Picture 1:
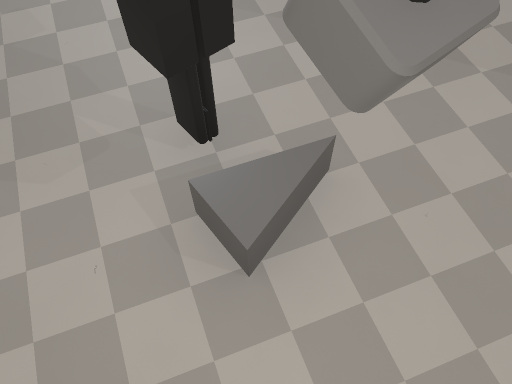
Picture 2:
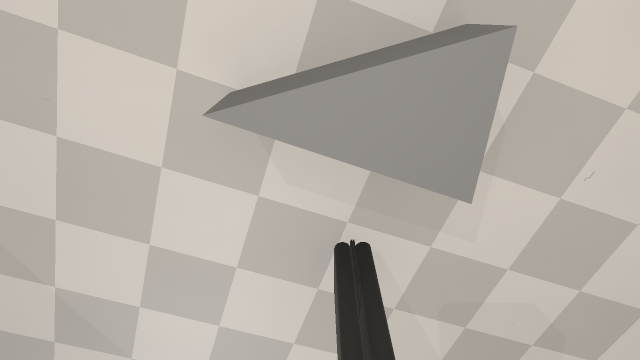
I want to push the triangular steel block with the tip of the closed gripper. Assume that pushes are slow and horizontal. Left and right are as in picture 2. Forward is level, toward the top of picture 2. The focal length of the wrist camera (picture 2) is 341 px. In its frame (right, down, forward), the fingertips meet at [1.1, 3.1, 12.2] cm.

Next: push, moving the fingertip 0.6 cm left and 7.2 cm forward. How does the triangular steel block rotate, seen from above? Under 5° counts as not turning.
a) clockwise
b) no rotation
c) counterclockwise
a

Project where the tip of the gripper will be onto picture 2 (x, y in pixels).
[340, 54]

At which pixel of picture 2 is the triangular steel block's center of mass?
[385, 108]

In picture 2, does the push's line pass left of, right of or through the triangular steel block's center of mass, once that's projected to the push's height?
Left of it
